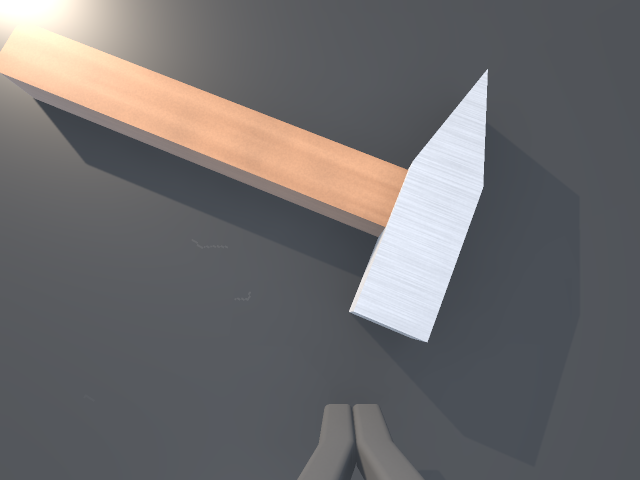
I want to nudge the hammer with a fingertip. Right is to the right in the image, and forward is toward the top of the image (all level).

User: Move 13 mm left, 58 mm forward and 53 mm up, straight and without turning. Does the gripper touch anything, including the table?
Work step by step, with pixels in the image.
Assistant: Path of the gripper's tip: (352, 418) to (311, 229)
Height above the table: 12 mm to 66 mm
Nothing is in the way.
Answer: No

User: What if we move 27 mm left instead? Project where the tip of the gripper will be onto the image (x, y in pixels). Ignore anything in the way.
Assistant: (275, 418)
